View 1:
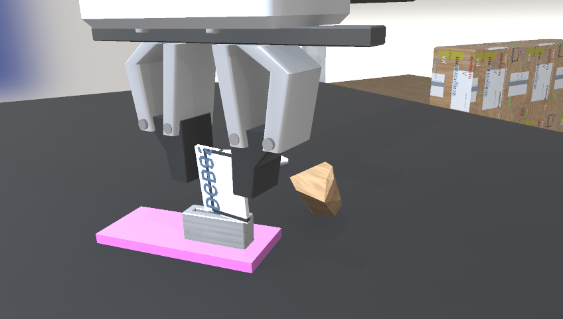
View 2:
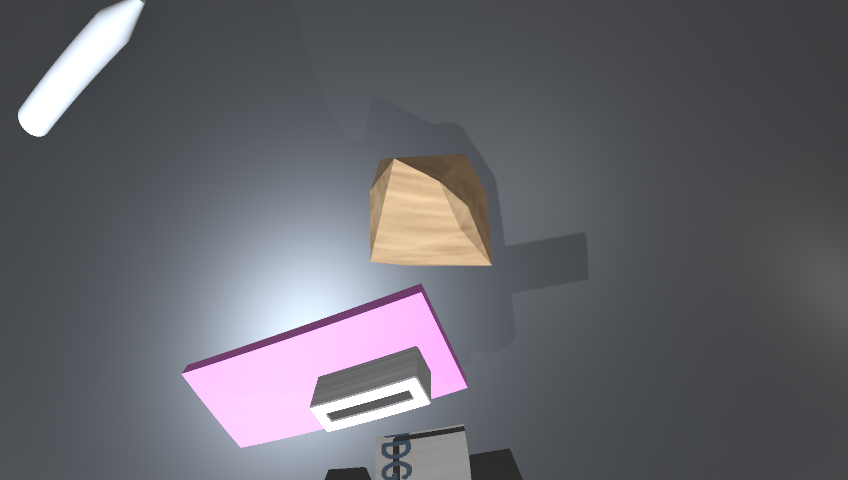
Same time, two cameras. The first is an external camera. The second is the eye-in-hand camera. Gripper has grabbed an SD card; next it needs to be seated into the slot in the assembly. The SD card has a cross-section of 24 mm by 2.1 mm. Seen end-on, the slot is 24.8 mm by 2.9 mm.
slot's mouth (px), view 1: (217, 212)
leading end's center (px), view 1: (226, 216)
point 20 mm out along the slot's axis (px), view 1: (214, 172)
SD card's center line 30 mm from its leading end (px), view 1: (218, 154)
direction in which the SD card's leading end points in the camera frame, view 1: [0.06, 0.90, 0.42]
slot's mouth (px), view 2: (368, 407)
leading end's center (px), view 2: (420, 432)
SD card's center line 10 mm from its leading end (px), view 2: (422, 463)
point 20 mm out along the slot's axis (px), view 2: (361, 462)
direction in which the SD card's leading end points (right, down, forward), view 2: [-0.06, -0.49, 0.87]
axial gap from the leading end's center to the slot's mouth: 4.3 mm
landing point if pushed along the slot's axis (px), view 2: (420, 421)
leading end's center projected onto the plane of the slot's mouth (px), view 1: (227, 225)
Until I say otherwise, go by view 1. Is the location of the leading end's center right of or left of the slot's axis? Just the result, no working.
right
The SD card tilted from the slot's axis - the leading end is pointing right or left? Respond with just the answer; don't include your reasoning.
right
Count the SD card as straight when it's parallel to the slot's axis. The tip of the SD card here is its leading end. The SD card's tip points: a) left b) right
b
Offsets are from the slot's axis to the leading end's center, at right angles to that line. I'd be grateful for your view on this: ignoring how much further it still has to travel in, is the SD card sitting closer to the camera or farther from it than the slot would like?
closer
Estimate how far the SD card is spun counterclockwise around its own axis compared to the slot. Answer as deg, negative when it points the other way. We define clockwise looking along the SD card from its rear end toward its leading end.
-12
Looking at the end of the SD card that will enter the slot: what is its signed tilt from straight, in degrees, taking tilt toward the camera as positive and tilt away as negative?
-7°
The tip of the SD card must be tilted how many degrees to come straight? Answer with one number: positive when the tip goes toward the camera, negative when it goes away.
+7°
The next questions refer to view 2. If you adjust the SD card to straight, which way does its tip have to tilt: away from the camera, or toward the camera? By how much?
Away from the camera, 7 degrees
